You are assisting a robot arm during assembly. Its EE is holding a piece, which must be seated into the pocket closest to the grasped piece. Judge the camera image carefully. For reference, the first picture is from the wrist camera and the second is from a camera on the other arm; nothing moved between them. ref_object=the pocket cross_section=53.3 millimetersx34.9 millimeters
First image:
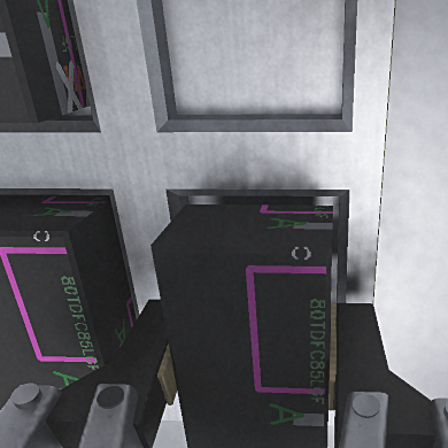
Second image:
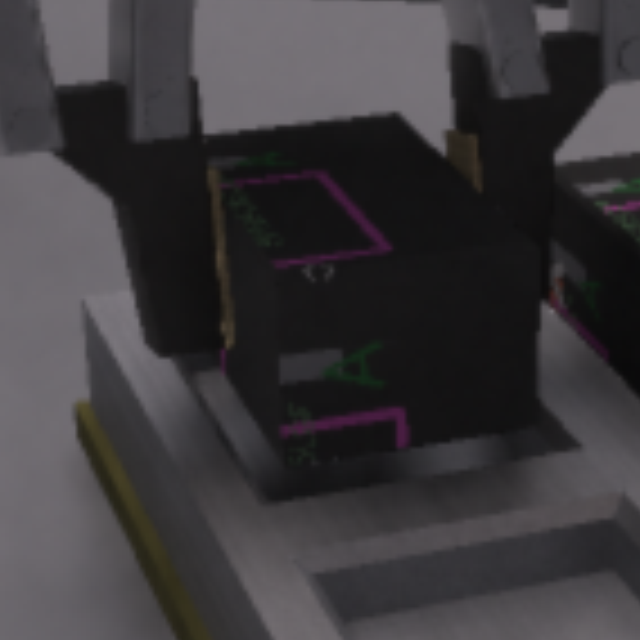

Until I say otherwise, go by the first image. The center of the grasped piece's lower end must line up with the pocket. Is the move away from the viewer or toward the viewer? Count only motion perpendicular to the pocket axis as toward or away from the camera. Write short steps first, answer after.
The first image: leading end at (265,306), pocket at (263,308)
The second image: leading end at (349,367), pocket at (350,377)
Let g be the gap along the axis, d the offset away from the first image's camera, and s the offset to the right in the first image
s ≈ 0.2 mm
In the first image it looks -0.5 mm out along the axis: 0.51 g + 0.86 d = -0.5
In the second image it looks 1.2 mm out along the axis: 0.9 g + 0.43 d - 0.01 s = 1.2
Solving: g = 2.3 mm, d = -1.9 mm
Answer: Away
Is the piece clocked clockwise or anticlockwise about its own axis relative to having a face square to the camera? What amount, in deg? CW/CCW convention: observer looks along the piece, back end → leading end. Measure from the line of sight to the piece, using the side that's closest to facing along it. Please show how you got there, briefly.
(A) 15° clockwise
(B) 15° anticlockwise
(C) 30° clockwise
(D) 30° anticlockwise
Across its leading end, its midline runs from (204,304) to (326,307)
Square to the camera, that would run from (204,290) to (324,321)
So it's rolled about 15° anticlockwise
Answer: B
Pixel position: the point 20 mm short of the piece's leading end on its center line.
(252,355)
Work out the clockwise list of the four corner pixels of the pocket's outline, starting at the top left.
(176,198), (340,199), (334,396), (204,392)
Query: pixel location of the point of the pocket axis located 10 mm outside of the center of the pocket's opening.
(258,330)
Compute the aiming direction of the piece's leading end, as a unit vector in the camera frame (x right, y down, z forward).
[0.06, -0.51, 0.86]
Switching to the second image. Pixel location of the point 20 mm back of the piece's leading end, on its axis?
(345,216)
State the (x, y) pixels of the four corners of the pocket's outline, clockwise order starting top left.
(161,317), (414,279), (562,444), (272,495)
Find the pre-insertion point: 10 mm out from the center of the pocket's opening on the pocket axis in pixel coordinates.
(347,303)
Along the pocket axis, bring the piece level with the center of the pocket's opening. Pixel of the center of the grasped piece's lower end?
(349,383)
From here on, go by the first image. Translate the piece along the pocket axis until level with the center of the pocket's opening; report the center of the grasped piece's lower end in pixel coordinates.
(266,301)
